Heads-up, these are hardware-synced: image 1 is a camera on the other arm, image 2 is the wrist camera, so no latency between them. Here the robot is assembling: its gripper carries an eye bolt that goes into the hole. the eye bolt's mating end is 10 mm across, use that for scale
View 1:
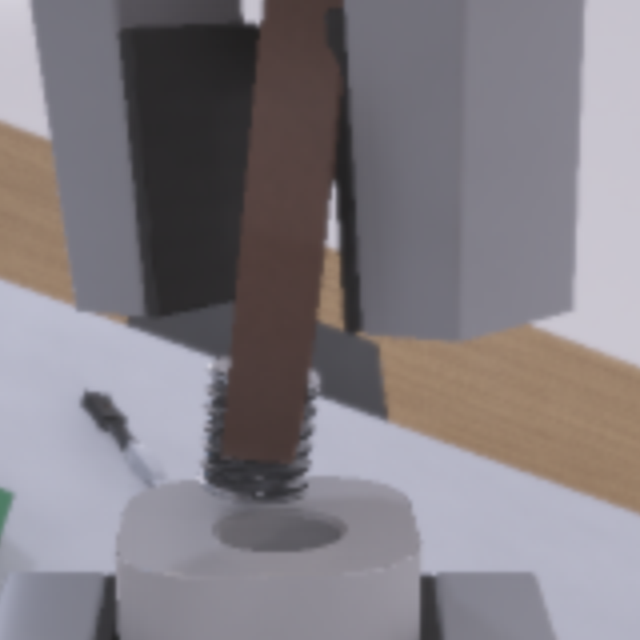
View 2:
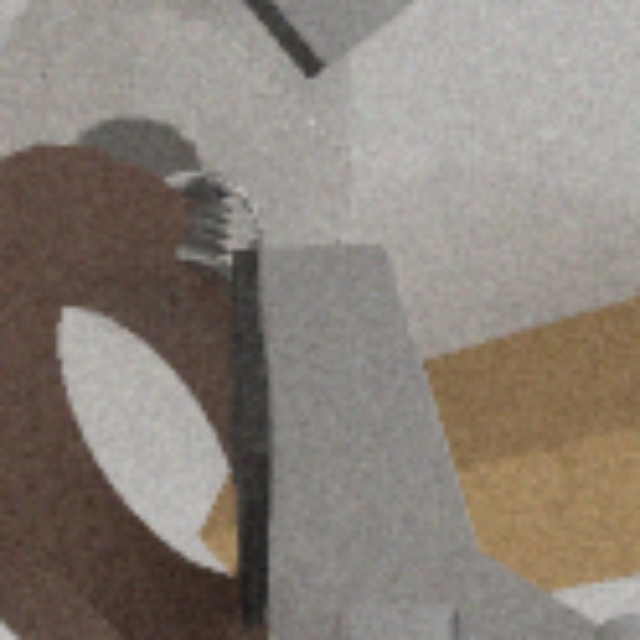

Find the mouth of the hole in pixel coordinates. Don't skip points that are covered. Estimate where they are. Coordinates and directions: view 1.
(279, 529)
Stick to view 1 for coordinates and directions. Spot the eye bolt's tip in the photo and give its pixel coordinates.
(252, 488)
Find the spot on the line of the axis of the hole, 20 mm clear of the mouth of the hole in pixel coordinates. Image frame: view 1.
(275, 293)
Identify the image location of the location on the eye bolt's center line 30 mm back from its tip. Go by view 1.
(288, 134)
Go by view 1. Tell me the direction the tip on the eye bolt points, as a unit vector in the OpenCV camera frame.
[-0.11, 0.93, 0.35]
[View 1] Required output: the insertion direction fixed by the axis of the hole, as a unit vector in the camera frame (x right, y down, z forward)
[0.01, 0.93, 0.37]
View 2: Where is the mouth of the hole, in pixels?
(134, 179)
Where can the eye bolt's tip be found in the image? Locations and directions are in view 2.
(200, 219)
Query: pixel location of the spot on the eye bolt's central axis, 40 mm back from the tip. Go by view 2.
(119, 603)
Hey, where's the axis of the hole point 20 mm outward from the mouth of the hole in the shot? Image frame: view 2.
(111, 325)
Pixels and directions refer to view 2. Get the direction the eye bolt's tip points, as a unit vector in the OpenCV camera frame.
[0.13, -0.62, 0.78]
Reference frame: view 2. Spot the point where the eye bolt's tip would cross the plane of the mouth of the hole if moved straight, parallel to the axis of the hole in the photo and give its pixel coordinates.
(201, 206)
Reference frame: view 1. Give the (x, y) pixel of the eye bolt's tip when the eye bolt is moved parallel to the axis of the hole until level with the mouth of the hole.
(253, 510)
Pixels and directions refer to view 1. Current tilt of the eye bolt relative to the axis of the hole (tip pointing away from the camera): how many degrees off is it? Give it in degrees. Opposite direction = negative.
-0.9
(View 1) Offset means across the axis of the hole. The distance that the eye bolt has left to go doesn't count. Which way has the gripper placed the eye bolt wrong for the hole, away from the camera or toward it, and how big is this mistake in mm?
Away from the camera, 5 mm.
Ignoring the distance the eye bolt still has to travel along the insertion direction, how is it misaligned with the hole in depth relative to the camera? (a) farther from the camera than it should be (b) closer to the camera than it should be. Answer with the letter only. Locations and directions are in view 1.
a
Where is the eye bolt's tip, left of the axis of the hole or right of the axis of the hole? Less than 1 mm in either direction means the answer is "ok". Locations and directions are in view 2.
Right
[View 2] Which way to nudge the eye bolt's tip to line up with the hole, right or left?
Left
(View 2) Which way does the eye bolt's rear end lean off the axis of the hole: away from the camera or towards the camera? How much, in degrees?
Away, 5.8°
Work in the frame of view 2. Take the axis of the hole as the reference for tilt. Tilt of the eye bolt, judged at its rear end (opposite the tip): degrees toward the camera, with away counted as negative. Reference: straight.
-5.8°
